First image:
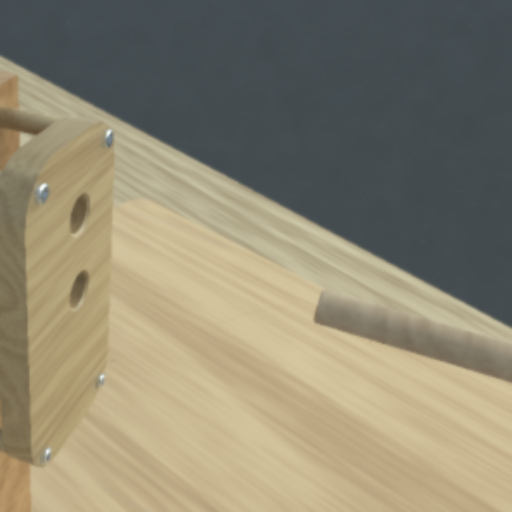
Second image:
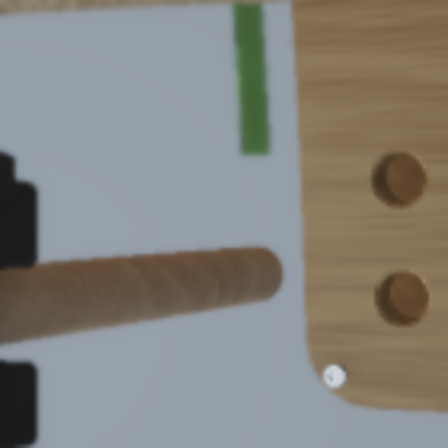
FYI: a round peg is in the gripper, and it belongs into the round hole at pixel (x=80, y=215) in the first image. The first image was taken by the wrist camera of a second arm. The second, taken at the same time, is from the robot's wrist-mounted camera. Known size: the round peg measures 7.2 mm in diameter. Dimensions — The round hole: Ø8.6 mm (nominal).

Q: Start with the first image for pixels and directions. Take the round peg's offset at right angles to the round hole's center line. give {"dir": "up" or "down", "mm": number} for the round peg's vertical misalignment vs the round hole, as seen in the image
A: {"dir": "down", "mm": 6}

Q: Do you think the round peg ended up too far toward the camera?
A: No

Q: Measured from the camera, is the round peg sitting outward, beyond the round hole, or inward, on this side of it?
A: Outward

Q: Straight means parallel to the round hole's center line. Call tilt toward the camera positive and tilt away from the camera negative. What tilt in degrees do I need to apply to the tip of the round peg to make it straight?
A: -3°

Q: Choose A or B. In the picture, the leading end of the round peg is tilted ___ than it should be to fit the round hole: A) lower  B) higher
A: B

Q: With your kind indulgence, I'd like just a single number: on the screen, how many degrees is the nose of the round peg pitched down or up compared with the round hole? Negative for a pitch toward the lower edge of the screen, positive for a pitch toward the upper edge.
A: +2°
